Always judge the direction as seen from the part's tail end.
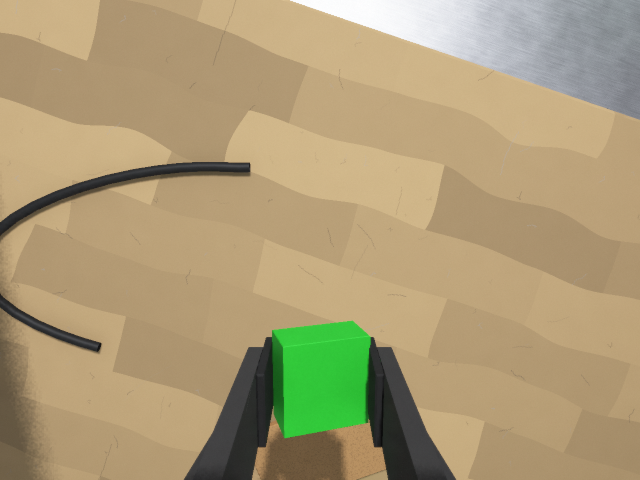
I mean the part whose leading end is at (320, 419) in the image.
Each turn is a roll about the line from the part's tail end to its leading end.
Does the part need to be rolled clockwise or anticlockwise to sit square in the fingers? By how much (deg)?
18 degrees clockwise
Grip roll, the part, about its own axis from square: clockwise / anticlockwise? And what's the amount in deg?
18 degrees anticlockwise
